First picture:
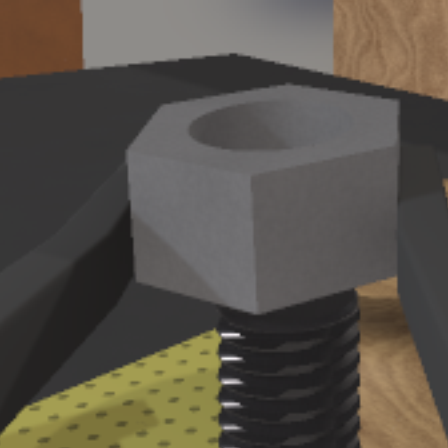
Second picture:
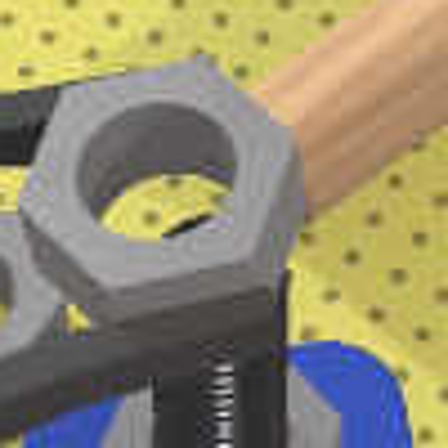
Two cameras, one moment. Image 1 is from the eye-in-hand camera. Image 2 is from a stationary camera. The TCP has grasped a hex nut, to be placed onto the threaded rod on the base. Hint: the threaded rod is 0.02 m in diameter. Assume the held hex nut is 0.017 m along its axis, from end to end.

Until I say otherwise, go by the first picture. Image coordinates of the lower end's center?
(277, 248)

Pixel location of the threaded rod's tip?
(288, 295)

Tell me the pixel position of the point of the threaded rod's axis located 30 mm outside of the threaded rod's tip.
(286, 79)

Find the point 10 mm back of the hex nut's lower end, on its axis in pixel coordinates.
(274, 175)

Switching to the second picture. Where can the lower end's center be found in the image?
(172, 240)

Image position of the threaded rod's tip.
(217, 270)

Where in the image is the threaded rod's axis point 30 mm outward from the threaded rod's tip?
(214, 147)

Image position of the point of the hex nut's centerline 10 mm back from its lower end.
(163, 199)

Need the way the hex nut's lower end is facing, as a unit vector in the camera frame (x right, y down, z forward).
[0.11, 0.51, 0.85]

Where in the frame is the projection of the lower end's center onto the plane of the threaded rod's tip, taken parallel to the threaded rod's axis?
(174, 273)

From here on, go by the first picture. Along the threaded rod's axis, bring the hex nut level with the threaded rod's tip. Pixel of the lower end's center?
(278, 311)

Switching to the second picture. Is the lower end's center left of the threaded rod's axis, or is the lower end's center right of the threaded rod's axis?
left

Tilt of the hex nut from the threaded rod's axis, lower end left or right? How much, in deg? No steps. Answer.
6 degrees right

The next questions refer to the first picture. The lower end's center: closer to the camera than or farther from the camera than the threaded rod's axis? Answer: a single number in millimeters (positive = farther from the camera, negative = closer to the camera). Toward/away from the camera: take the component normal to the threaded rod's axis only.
-5.7

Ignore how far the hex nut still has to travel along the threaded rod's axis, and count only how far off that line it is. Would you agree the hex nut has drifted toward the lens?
Yes
